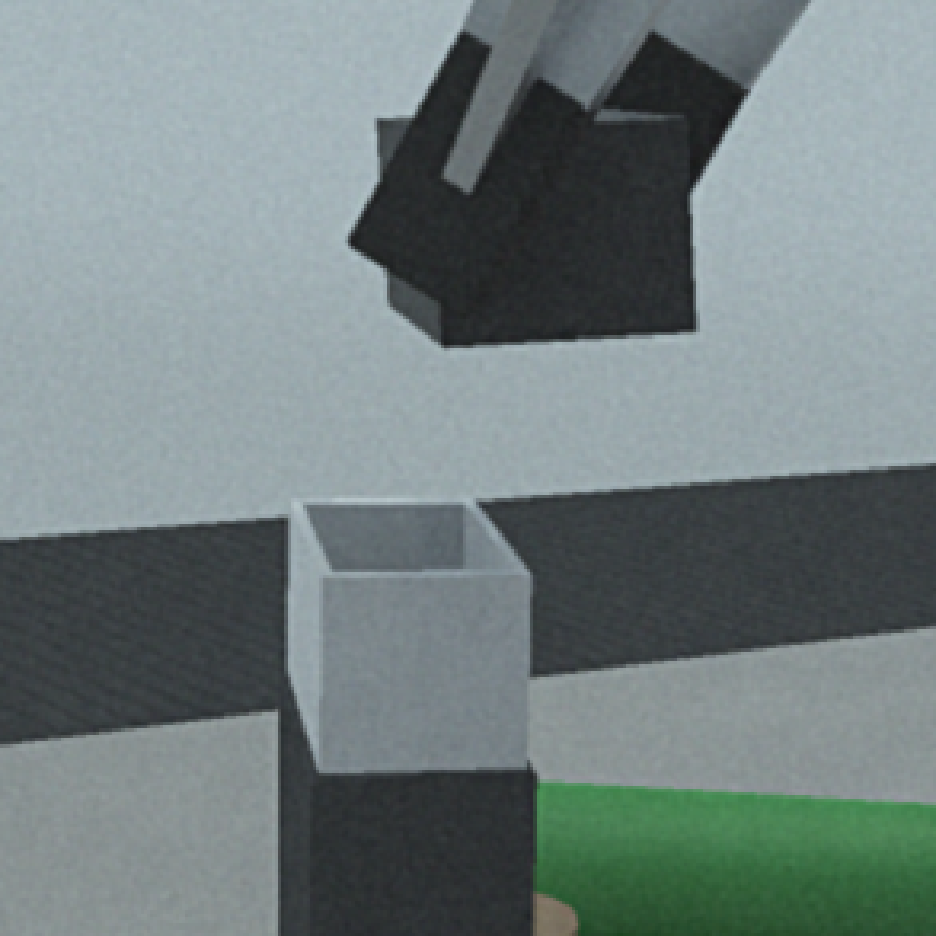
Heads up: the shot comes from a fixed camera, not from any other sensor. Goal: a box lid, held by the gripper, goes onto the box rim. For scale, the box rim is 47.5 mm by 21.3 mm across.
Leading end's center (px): (532, 319)
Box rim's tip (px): (403, 534)
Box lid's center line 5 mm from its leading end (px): (530, 274)
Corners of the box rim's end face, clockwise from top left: (288, 499), (472, 498), (531, 575), (321, 577)
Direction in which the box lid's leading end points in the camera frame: [0.03, 0.99, 0.17]
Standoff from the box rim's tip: 24.0 mm
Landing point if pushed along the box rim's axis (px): (528, 535)
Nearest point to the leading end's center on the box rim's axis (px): (405, 317)

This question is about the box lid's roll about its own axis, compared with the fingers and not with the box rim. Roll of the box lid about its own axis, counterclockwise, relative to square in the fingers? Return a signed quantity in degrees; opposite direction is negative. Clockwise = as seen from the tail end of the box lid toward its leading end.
26

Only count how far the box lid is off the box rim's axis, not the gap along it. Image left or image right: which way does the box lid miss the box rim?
Image right

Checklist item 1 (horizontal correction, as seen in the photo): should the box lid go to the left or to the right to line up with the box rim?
Left

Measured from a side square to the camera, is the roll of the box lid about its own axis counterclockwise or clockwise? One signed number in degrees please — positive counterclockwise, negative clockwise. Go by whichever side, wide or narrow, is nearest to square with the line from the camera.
8

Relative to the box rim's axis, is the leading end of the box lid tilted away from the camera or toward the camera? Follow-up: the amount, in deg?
Toward, 1 degree

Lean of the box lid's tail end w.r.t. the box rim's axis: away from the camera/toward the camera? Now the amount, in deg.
Away, 1 degree

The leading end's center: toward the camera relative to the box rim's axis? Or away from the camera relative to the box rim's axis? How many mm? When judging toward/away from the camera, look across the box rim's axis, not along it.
Away, 1.1 mm

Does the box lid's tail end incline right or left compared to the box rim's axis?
Left
